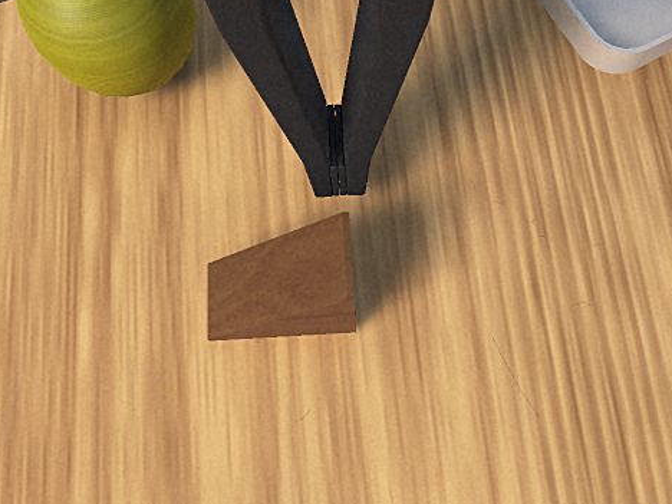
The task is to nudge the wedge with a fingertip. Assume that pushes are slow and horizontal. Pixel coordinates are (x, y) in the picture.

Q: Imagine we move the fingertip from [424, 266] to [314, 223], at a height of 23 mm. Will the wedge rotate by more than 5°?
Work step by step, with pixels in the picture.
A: In the picture, it goes mostly left.
The center of mass is at [298, 285]. Projected to the push's height, it's at [294, 276].
The push's line passes above the center of mass.
Pushing left, above the center of mass, turns it counterclockwise.
Answer: Yes.
